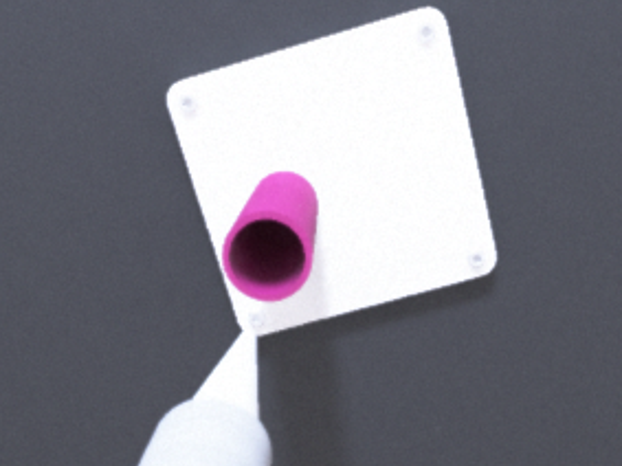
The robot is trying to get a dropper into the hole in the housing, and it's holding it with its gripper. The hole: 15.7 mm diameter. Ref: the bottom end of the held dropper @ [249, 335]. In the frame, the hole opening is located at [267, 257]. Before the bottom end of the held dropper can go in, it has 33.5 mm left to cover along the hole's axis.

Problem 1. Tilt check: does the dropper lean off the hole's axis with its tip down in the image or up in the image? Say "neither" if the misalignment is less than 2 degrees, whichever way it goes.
neither
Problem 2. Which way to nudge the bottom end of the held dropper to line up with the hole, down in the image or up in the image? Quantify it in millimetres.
6.9 mm up
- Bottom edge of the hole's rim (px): [268, 294]
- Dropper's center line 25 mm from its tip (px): [234, 381]
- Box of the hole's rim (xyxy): [228, 219, 305, 294]
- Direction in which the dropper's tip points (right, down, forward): [0.00, -0.37, 0.93]
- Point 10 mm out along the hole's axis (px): [263, 267]
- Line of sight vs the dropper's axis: 17 degrees
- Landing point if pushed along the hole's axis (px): [263, 290]
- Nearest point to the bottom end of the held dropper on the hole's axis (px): [253, 296]
